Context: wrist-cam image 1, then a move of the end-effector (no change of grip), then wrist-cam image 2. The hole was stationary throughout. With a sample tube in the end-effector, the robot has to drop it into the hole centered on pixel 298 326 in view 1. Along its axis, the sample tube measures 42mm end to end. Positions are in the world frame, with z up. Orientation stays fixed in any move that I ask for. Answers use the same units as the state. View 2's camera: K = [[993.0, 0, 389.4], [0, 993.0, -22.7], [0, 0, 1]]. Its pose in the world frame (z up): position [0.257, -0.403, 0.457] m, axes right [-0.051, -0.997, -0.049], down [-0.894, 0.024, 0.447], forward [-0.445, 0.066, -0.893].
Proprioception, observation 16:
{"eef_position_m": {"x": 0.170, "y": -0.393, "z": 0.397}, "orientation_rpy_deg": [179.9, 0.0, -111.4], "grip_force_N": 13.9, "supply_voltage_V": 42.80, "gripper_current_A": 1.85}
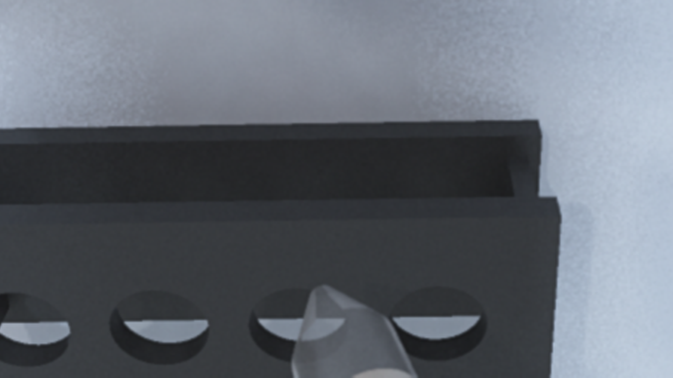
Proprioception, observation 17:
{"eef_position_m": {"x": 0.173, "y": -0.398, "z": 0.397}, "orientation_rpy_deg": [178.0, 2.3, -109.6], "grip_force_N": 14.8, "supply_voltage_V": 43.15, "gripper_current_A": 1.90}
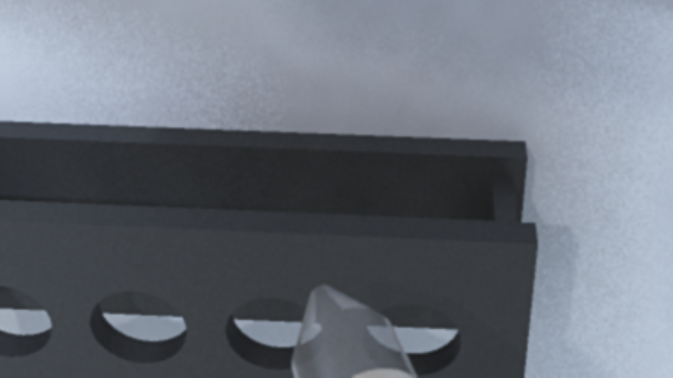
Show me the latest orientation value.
[178.0, 2.3, -109.6]
